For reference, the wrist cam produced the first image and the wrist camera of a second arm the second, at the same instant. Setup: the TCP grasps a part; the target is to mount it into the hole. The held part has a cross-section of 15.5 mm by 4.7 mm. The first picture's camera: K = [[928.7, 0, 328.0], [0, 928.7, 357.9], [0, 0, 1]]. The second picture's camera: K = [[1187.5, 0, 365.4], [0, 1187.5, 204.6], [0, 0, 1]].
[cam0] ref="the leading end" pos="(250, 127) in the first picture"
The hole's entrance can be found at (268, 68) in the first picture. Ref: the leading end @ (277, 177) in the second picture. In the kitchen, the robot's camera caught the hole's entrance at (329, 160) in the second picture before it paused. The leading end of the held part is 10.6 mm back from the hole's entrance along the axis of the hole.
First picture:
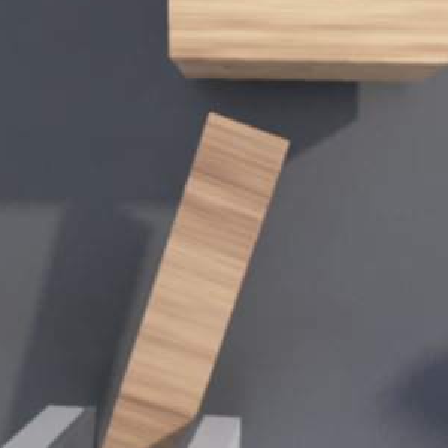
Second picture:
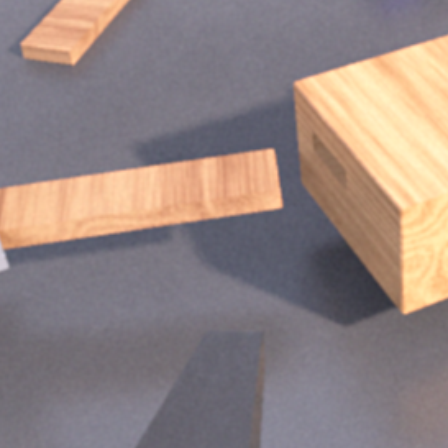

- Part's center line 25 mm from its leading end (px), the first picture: (209, 251)
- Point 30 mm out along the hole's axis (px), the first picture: (268, 231)
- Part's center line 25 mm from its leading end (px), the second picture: (159, 195)
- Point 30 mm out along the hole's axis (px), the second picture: (195, 204)
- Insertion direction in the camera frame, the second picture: [0.89, -0.31, 0.34]
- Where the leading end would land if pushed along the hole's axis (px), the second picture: (322, 162)
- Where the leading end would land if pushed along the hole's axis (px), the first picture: (249, 69)
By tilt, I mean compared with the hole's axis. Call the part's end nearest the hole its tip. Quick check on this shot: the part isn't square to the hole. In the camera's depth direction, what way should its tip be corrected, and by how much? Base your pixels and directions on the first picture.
Away from the camera, 3°
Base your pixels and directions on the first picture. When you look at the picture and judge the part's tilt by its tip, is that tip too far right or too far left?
The tip is too far right.
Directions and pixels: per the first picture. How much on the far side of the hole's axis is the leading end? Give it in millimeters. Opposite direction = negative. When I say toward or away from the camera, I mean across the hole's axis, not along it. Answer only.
+3
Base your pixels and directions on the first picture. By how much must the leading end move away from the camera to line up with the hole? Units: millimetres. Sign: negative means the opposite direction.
-3
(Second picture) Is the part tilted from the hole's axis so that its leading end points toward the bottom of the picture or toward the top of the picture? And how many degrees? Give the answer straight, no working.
10° down
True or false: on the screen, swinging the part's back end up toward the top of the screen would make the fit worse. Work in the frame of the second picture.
True
